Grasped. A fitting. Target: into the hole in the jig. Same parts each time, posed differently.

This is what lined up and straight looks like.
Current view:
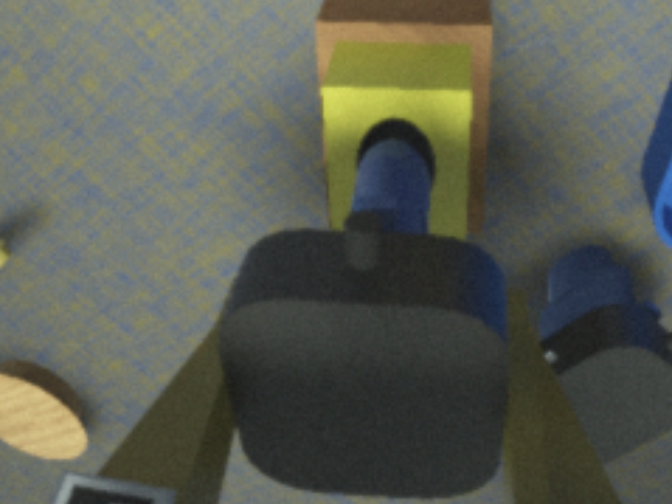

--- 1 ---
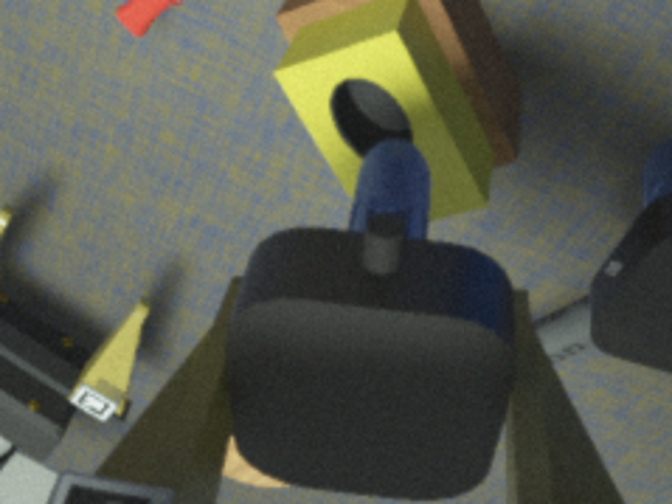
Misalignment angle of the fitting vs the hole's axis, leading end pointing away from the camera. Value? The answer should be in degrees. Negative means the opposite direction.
4
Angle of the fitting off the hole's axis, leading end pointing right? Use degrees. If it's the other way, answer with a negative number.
-4
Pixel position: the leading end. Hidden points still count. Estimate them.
(394, 183)
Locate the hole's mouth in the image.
(371, 123)

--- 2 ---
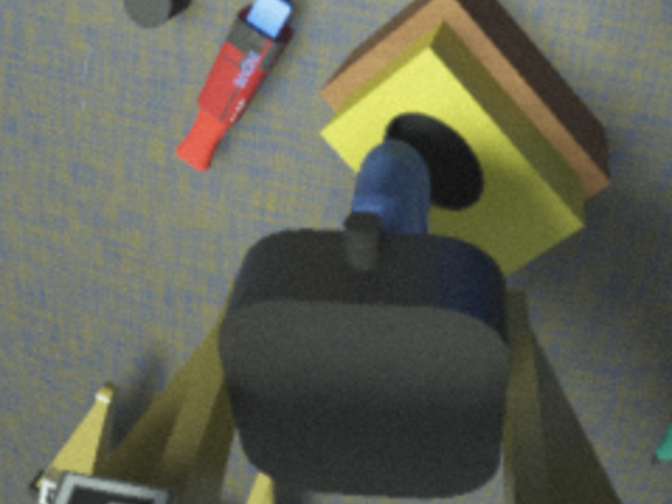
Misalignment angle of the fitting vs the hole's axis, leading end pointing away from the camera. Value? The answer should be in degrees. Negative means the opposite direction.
-6
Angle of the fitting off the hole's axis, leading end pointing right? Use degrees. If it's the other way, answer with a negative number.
-9
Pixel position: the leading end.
(393, 184)
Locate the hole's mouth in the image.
(433, 162)

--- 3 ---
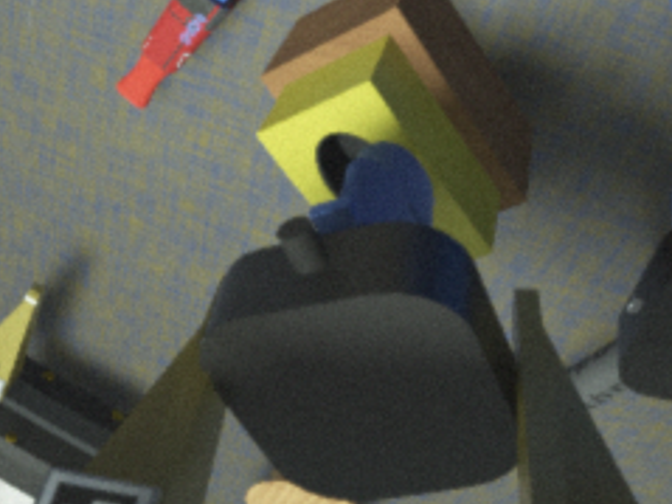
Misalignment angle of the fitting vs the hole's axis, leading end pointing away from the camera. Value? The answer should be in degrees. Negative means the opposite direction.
3
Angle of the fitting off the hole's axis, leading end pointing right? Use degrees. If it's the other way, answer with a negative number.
-6
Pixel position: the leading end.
(394, 184)
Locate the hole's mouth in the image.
(360, 178)

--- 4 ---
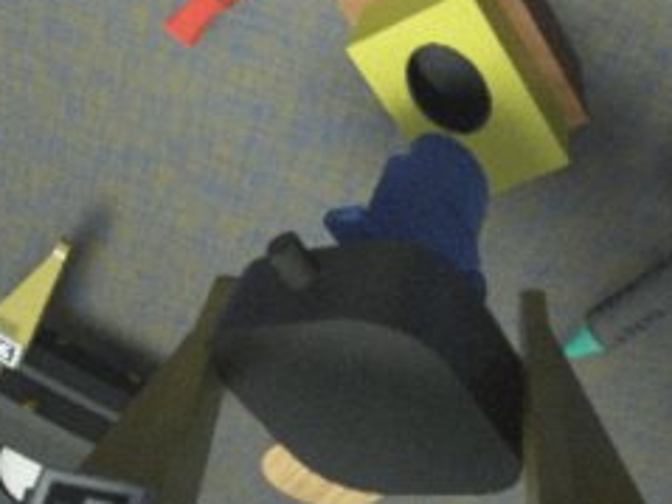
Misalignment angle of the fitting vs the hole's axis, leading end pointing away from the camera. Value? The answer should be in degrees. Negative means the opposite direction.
-6
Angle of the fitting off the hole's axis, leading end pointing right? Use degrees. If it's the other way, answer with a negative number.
9
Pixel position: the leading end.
(450, 174)
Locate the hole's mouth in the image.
(448, 90)

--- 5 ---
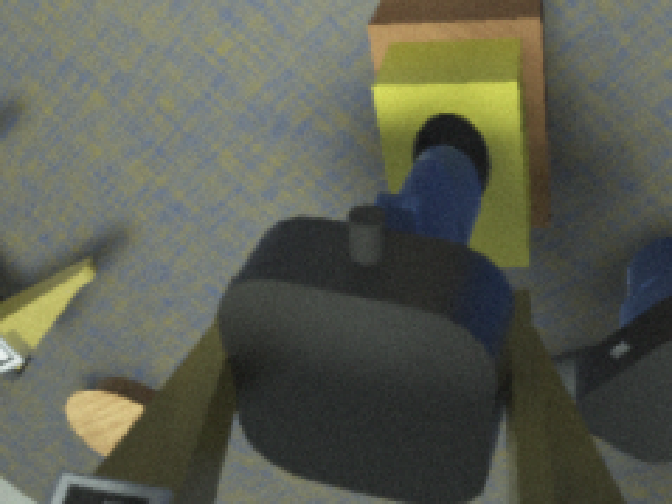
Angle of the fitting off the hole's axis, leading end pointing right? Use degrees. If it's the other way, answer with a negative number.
7
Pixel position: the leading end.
(445, 191)
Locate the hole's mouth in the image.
(451, 162)

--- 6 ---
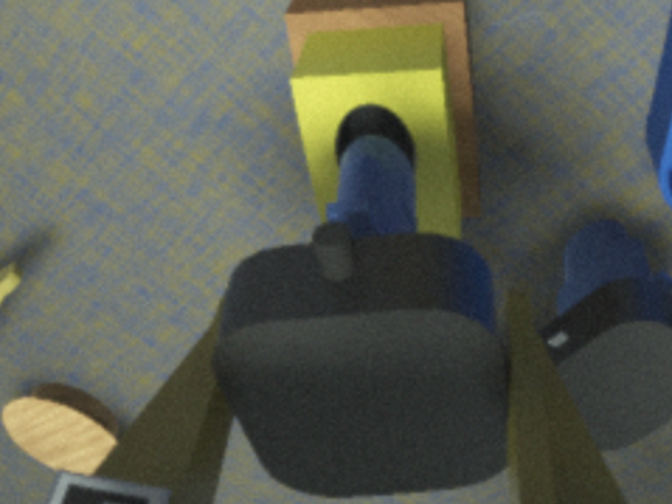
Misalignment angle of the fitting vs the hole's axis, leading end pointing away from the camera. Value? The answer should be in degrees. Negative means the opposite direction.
-1
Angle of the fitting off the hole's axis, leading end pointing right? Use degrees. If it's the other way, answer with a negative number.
-4
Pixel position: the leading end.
(378, 179)
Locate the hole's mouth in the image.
(375, 154)

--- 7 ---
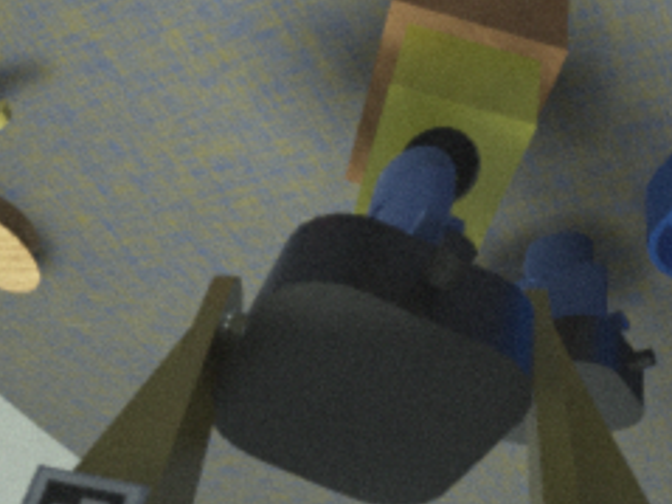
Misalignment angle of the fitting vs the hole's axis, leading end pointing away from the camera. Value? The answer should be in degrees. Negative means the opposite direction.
11
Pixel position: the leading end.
(414, 187)
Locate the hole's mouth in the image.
(438, 169)
